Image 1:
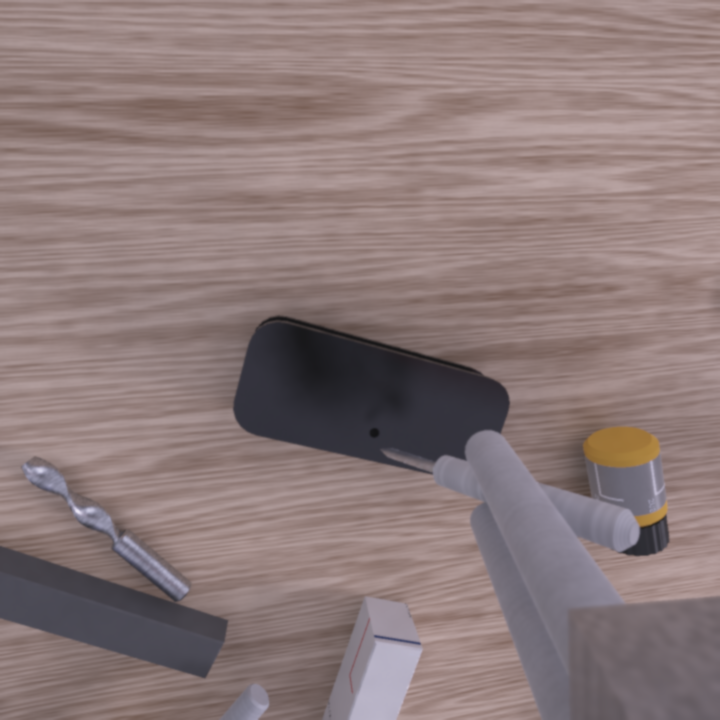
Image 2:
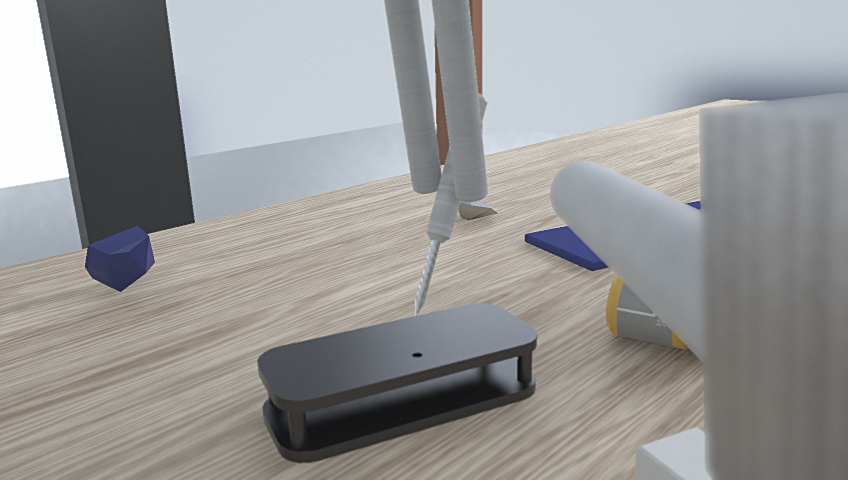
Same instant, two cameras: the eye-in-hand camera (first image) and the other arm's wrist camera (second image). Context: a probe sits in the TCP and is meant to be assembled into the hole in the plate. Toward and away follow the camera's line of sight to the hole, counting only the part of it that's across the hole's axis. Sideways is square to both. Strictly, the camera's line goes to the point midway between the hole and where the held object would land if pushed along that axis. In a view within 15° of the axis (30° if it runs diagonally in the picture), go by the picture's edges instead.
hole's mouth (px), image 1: [374, 432]
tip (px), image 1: [381, 449]
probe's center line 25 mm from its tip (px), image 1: [441, 469]
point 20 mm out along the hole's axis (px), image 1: [386, 456]
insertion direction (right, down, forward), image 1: [-0.15, -0.20, 0.97]
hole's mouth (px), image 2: [417, 355]
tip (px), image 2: [415, 315]
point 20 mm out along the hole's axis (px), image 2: [415, 296]
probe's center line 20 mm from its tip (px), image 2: [433, 253]
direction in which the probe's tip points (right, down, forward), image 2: [-0.27, 0.96, -0.10]
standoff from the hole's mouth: 13.8 mm
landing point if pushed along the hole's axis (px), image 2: [417, 355]
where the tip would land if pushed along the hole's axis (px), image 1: [373, 433]

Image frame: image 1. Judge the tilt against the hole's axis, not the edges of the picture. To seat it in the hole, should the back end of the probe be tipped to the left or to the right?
left

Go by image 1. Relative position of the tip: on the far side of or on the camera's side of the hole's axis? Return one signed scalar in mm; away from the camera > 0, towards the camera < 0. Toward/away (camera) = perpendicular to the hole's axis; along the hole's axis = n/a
0.2

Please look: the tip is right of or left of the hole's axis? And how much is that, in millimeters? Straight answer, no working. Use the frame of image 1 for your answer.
0.5 mm left
